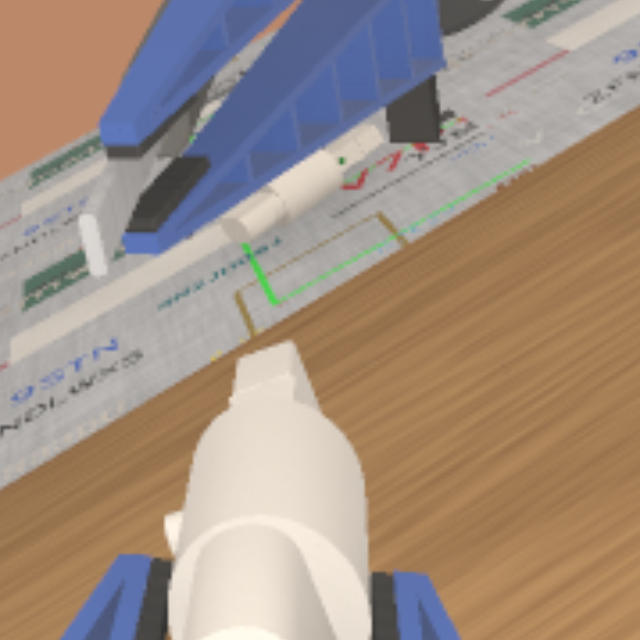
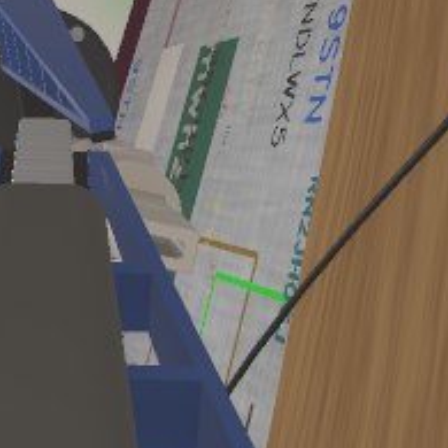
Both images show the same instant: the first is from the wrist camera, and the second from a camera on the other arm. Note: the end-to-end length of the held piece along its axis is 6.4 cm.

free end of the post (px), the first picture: [92, 245]
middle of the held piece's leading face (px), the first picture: [284, 396]
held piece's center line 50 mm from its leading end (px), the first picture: [268, 634]
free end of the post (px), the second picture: [44, 125]
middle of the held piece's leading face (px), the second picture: [159, 245]
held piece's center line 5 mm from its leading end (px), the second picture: [151, 237]
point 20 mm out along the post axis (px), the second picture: [45, 94]
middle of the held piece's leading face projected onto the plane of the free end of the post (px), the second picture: [162, 258]
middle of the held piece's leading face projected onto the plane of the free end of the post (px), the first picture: [288, 372]
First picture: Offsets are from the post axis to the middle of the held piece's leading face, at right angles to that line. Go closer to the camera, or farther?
Closer.
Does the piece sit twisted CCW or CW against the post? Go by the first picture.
It sits twisted 12.4° CCW.
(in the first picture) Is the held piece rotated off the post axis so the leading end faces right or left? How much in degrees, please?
left, 1.6°
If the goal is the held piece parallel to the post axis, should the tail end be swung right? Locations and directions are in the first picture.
no
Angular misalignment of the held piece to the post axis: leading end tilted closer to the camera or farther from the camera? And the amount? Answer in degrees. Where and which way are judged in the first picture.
farther, 10.1°
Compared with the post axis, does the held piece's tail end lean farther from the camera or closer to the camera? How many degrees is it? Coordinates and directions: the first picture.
closer, 10.1°
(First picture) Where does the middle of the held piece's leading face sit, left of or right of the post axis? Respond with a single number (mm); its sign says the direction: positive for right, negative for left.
27.1
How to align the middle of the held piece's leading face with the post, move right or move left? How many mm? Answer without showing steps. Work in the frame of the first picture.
left, 27.1 mm
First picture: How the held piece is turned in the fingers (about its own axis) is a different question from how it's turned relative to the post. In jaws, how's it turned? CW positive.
-24.1°
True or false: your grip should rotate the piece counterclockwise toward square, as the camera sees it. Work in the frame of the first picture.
False
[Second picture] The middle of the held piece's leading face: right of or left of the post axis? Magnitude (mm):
right, 15.7 mm
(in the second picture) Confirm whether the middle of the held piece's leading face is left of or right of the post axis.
right
